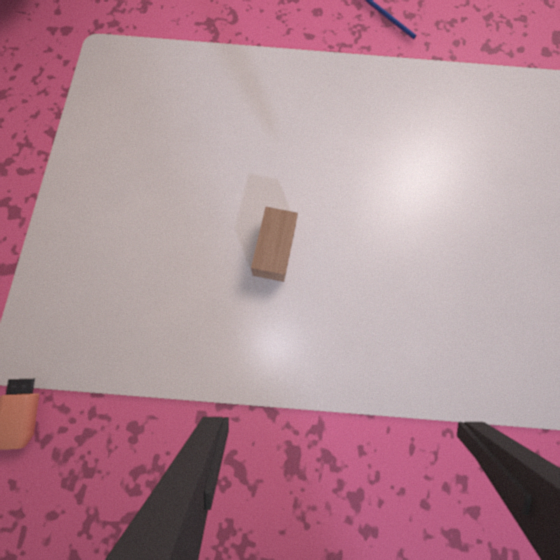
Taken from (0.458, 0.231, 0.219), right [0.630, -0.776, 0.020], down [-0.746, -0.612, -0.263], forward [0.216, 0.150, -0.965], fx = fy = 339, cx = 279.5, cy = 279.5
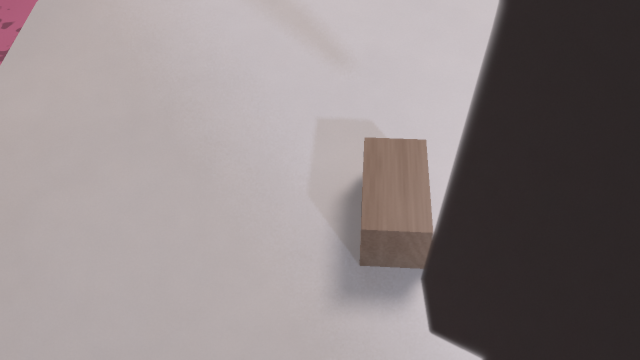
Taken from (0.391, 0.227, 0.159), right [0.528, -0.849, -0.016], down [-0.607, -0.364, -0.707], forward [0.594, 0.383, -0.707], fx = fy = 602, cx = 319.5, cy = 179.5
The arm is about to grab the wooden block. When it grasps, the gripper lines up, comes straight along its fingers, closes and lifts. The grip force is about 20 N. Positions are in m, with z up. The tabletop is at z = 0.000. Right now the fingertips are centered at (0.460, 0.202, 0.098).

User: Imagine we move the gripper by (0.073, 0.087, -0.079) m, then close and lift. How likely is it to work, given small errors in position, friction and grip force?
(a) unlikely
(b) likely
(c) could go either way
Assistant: c

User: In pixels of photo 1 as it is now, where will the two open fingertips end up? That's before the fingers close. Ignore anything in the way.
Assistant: (217, 219) and (335, 222)

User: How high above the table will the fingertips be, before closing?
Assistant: 0.018 m
